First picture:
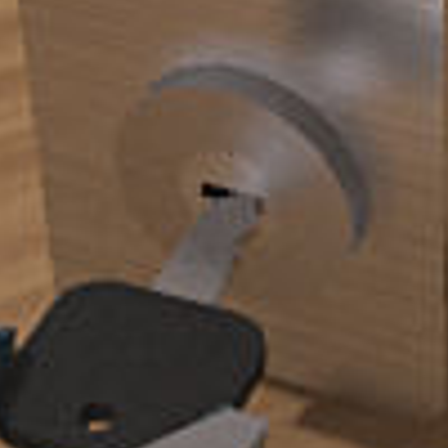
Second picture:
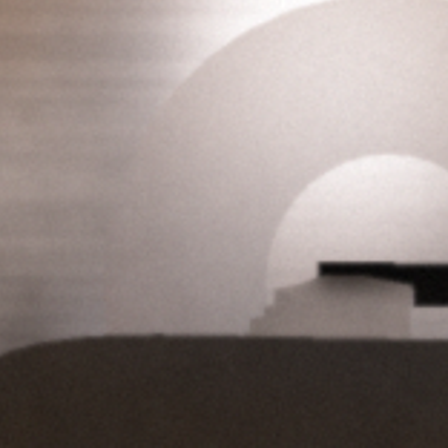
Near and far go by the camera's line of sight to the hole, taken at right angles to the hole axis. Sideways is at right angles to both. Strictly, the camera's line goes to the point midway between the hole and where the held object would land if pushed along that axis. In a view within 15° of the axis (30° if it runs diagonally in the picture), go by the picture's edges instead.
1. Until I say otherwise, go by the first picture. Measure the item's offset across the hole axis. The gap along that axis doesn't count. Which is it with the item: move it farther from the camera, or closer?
Move it farther from the camera, 1.7 mm.

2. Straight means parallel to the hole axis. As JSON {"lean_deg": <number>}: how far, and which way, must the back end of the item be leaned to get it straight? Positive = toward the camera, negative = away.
{"lean_deg": -3}

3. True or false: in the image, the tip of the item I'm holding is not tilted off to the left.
False

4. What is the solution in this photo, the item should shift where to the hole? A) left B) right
A
